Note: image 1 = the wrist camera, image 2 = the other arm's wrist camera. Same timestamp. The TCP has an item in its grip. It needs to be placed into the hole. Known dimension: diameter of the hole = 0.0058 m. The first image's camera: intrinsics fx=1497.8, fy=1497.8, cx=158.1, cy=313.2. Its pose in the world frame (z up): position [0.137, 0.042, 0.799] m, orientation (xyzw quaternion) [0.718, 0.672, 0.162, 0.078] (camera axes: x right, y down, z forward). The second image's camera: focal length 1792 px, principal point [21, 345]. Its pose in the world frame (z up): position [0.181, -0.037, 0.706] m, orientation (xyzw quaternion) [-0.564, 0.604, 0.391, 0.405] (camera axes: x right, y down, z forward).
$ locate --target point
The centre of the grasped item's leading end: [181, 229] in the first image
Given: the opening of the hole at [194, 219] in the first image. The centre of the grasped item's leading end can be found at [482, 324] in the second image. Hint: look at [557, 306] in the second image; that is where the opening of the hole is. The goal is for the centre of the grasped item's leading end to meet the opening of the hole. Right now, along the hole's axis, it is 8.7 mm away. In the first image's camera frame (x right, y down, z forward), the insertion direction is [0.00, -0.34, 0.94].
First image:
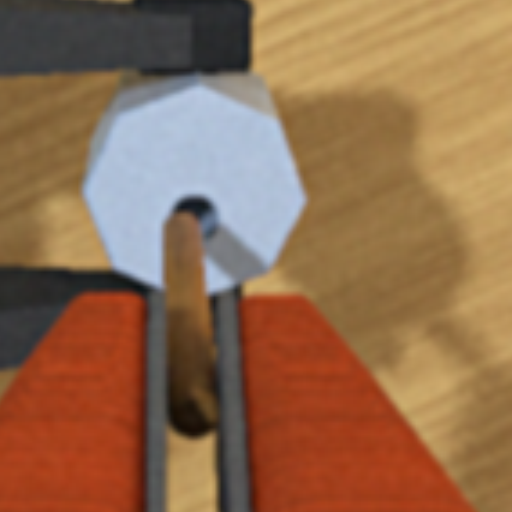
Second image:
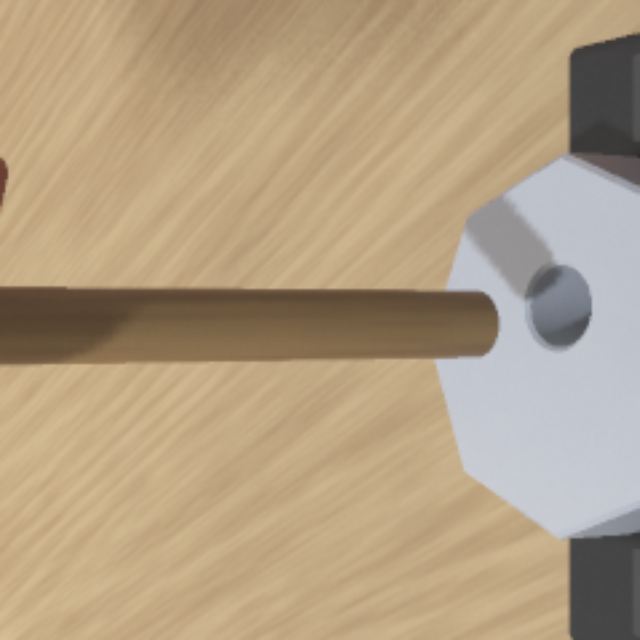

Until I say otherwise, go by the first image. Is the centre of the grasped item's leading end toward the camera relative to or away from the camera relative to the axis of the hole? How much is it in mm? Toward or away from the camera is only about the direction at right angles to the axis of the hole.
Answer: 1 mm toward
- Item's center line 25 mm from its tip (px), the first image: [185, 300]
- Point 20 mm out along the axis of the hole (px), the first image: [198, 270]
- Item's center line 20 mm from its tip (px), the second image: [239, 325]
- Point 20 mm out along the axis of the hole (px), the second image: [333, 303]
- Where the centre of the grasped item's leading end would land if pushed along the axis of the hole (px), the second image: [576, 324]
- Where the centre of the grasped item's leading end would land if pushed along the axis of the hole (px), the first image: [180, 208]
